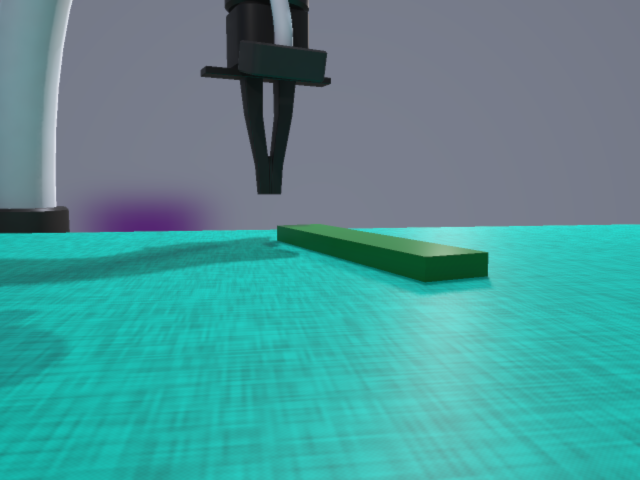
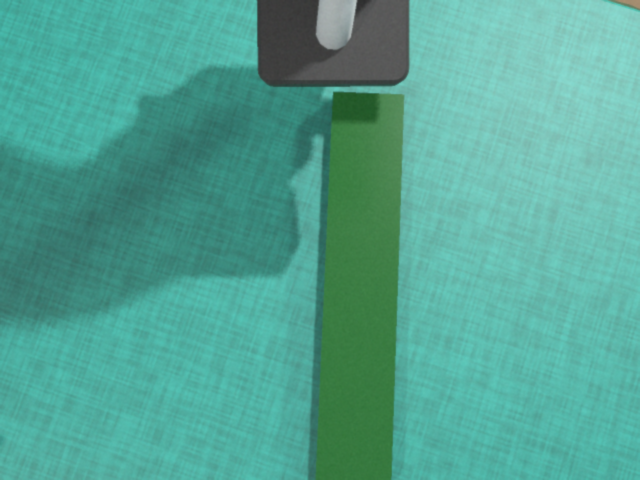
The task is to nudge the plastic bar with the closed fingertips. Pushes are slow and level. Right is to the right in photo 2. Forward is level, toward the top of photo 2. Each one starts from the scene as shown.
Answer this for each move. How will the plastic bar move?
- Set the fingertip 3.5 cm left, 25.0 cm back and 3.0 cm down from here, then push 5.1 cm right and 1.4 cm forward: It slides, and turns counterclockwise by about 20° (seen from above).
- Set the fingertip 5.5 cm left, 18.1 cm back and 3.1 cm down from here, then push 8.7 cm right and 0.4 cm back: It slides, and turns counterclockwise by about 30° (seen from above).
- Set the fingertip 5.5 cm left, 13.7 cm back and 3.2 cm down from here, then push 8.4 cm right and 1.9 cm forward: It slides, and turns clockwise by about 25° (seen from above).
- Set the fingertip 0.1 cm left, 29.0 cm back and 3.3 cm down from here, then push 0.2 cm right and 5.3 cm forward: It slides along with almost no turn.
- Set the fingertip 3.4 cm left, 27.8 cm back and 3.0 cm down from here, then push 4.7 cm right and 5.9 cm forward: It slides, and turns counterclockwise by about 10° (seen from above).
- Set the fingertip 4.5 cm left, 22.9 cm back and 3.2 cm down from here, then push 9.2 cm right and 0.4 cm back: It slides, and turns counterclockwise by about 30° (seen from above).
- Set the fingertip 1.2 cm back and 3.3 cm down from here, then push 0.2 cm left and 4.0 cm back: It slides along with almost no turn.
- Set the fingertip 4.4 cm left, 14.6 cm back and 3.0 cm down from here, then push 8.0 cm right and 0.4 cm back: It slides, and turns counterclockwise by about 20° (seen from above).
